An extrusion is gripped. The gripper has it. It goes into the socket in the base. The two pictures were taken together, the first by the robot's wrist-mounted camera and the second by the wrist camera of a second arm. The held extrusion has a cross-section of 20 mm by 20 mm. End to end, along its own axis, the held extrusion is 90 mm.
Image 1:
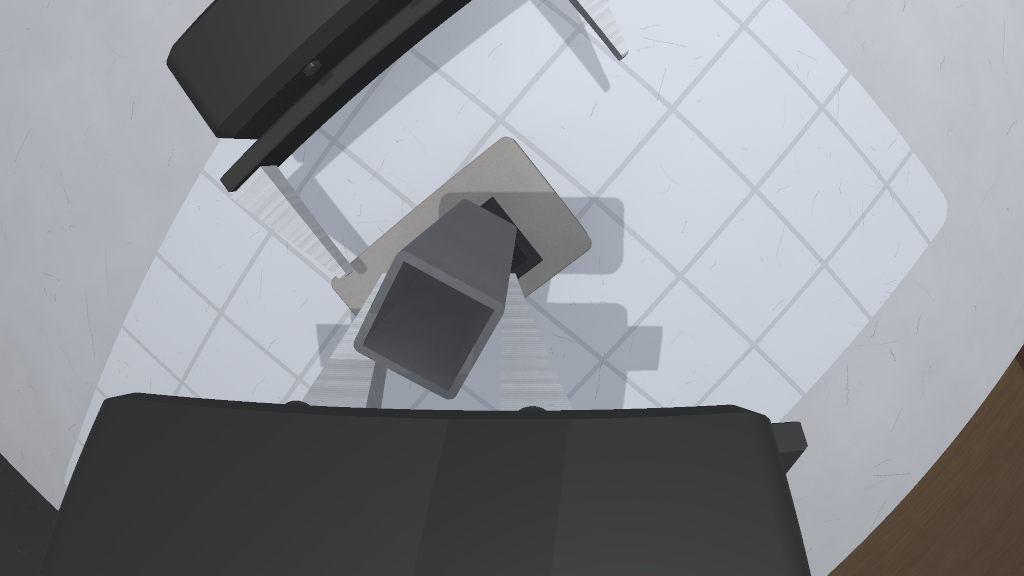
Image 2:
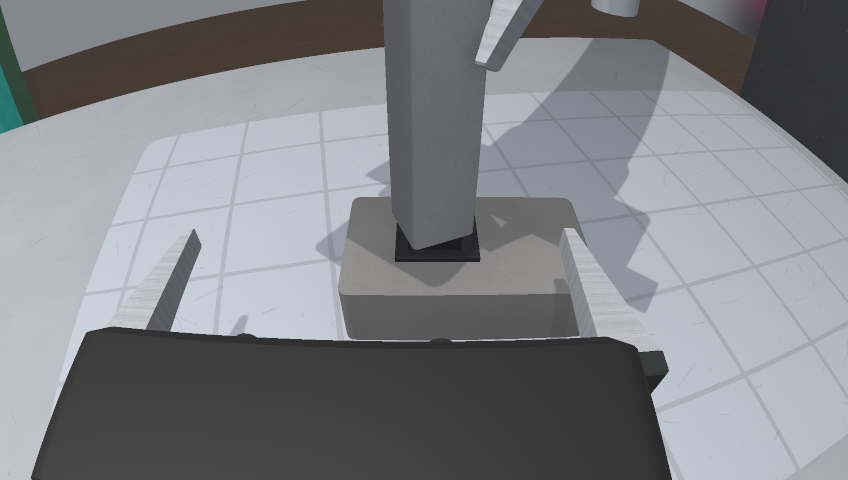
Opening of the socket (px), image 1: (486, 253)
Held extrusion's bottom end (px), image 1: (476, 239)
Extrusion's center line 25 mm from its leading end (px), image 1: (467, 254)
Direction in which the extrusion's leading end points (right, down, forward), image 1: [0.03, -0.25, 0.97]
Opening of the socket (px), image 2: (436, 228)
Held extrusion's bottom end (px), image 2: (431, 221)
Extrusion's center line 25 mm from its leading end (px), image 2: (432, 154)
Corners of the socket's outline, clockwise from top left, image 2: (407, 209), (464, 209), (468, 249), (405, 249)
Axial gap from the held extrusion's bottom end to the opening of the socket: 8.7 mm
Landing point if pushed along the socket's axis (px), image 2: (431, 242)
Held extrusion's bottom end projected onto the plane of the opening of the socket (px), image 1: (478, 235)
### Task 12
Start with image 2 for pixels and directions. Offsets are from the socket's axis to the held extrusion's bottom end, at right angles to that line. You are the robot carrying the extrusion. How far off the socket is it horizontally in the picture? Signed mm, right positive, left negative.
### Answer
-1.7 mm
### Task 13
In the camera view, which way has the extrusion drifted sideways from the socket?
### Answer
To the left
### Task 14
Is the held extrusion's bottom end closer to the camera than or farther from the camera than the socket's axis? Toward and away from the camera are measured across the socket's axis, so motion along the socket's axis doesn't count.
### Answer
Closer
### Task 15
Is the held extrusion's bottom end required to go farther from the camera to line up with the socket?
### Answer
Yes
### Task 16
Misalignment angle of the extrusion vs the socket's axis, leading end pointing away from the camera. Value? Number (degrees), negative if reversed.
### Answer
0
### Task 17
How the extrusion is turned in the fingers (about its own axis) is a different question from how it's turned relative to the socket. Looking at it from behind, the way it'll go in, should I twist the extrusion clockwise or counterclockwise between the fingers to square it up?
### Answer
counterclockwise
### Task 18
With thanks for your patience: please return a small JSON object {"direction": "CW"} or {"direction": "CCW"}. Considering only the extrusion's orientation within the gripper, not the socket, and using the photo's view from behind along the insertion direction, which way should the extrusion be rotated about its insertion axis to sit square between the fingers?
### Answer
{"direction": "CCW"}
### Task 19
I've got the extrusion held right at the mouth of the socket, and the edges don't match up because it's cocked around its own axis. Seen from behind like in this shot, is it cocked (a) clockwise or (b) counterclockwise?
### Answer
b
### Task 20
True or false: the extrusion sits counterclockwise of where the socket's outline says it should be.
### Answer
True.
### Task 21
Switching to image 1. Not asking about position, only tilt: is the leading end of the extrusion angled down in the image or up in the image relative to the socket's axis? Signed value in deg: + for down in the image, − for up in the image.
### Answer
0
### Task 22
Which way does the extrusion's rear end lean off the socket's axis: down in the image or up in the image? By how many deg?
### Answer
0°
